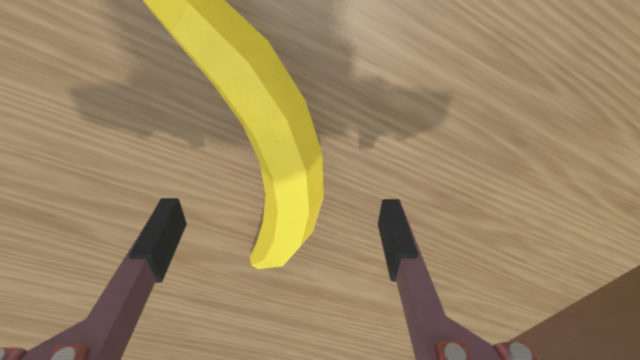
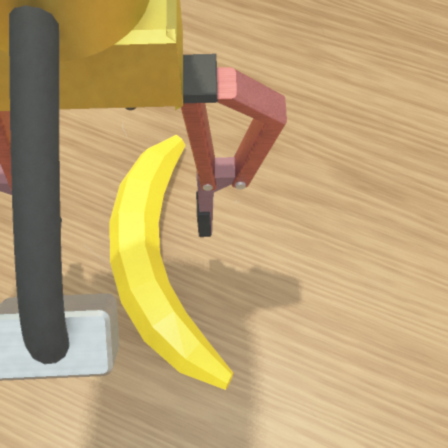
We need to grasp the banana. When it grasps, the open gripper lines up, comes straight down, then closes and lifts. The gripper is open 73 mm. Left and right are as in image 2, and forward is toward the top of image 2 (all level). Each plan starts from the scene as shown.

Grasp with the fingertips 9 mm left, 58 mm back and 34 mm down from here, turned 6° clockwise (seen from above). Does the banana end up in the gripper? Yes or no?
No

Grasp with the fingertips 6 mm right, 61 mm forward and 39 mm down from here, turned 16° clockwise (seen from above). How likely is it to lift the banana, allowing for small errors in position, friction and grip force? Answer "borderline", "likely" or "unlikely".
likely

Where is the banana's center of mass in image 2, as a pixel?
(151, 255)

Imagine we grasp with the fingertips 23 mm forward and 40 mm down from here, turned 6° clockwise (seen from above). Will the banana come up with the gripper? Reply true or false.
true

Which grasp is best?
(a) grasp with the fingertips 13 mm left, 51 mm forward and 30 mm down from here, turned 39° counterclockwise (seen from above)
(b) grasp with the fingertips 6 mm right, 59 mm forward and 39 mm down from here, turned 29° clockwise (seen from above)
(b)

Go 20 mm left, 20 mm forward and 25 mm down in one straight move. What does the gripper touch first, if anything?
Nothing
